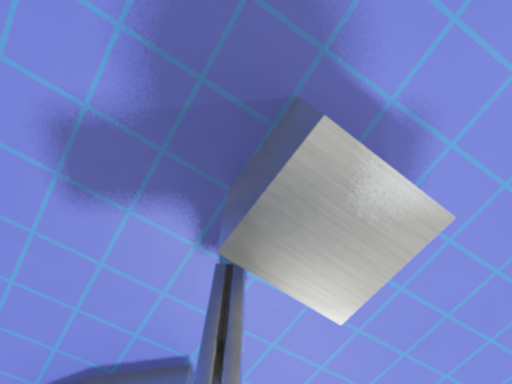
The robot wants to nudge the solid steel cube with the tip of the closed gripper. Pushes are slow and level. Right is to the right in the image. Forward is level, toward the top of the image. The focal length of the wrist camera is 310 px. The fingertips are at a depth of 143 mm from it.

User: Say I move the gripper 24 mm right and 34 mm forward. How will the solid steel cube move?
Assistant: It slides along with almost no turn.

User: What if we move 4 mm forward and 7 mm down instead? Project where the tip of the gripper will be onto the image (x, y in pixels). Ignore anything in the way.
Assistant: (231, 268)

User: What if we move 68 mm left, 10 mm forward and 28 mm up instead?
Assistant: (35, 313)

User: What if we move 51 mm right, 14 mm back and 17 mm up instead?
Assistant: (349, 336)
